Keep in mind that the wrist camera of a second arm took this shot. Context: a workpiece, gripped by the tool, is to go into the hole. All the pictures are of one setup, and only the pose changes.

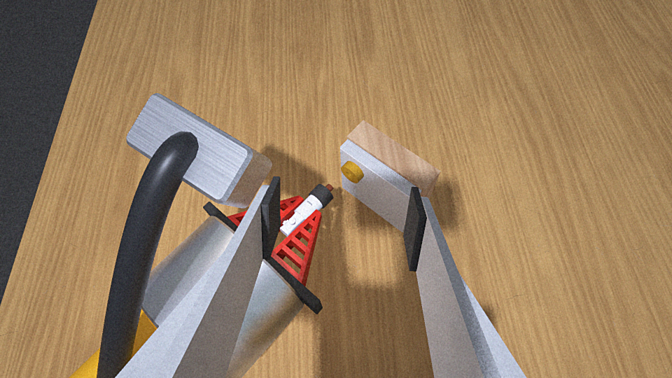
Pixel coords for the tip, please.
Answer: (330, 186)

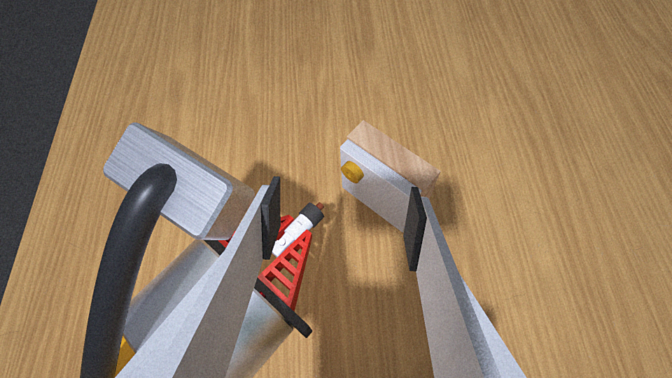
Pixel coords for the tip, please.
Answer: (321, 204)

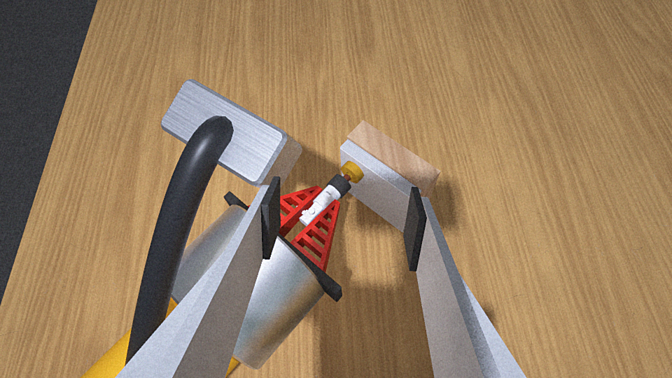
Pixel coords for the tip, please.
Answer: (348, 176)

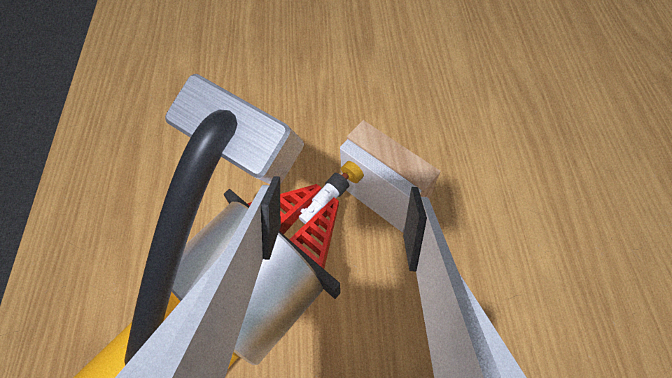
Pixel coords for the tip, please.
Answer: (346, 174)
